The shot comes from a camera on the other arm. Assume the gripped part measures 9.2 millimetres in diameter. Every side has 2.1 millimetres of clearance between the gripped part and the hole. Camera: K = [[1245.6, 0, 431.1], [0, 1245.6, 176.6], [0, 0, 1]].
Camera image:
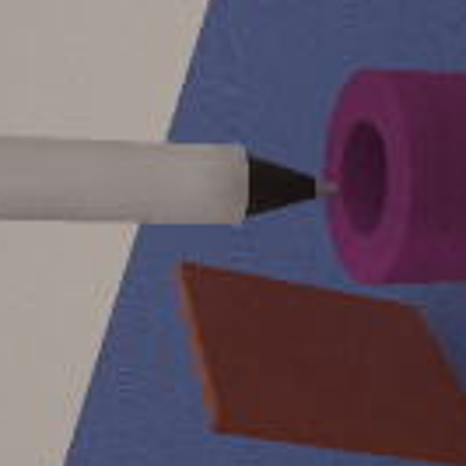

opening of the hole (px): [363, 177]
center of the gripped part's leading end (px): [336, 188]
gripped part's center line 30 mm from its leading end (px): [75, 180]
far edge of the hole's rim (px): [341, 177]
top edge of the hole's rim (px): [363, 119]
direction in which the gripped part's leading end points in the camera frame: [0.93, 0.03, 0.37]
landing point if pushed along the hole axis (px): [347, 188]
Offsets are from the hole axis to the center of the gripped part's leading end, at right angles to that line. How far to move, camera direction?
4.8 mm toward the camera.
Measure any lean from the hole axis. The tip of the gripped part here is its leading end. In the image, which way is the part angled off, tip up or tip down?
Tip down
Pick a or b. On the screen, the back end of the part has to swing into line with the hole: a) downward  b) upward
a
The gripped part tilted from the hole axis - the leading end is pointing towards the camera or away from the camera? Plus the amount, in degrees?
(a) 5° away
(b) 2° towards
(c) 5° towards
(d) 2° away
c
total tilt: 5°
